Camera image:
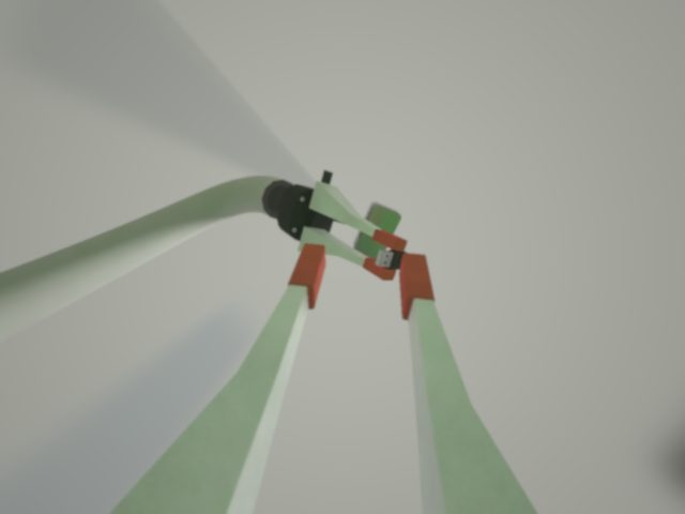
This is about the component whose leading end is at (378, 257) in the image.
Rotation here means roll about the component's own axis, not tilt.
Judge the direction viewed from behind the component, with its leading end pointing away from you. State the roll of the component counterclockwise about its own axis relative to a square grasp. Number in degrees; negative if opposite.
-4.2

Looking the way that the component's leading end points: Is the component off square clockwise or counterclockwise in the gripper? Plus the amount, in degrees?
4.2° clockwise
